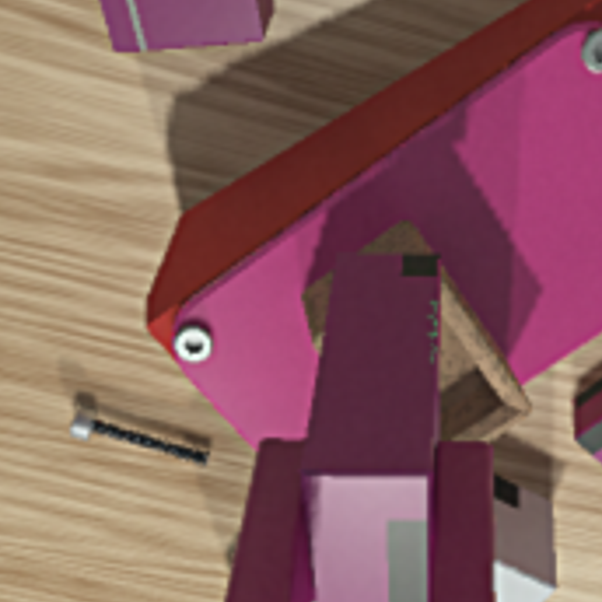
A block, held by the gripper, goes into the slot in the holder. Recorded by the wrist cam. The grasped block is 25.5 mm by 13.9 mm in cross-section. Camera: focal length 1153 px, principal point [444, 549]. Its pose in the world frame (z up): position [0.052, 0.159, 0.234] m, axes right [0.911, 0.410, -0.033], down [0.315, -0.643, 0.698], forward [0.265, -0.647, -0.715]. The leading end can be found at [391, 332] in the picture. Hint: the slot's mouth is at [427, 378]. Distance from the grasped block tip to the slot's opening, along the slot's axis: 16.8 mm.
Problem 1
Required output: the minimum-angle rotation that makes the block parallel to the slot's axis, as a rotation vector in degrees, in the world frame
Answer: [-12, 8, 0]
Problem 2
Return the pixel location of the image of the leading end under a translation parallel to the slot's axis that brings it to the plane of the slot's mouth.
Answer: [373, 286]
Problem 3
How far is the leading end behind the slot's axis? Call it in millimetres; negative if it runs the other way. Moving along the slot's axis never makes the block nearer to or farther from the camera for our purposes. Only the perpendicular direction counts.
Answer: -19
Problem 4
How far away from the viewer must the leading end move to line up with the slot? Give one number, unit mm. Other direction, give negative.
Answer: +19
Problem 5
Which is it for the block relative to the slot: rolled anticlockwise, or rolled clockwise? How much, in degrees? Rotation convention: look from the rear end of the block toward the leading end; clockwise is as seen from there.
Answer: 32° clockwise
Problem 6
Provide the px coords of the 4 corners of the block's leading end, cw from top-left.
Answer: [341, 254], [436, 255], [436, 402], [350, 401]
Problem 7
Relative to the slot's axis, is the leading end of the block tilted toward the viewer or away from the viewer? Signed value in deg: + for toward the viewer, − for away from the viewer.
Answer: +3
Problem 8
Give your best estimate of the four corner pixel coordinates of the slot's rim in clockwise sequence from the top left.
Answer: [340, 345], [422, 288], [508, 409], [432, 460]
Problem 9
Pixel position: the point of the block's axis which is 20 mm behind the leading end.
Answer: [383, 416]
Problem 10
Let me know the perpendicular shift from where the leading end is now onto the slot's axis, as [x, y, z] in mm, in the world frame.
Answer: [14.4, -12.0, 0.6]
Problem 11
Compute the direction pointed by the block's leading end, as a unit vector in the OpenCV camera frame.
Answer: [0.02, -0.68, 0.73]
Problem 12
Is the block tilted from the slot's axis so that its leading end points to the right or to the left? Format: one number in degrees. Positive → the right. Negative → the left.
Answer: +14
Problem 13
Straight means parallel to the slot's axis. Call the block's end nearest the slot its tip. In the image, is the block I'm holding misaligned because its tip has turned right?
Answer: Yes
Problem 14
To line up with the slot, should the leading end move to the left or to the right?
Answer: Right
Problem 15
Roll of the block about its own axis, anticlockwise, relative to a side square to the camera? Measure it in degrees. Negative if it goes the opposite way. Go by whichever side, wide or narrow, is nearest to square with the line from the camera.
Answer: +6
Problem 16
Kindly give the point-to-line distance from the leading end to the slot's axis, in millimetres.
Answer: 19
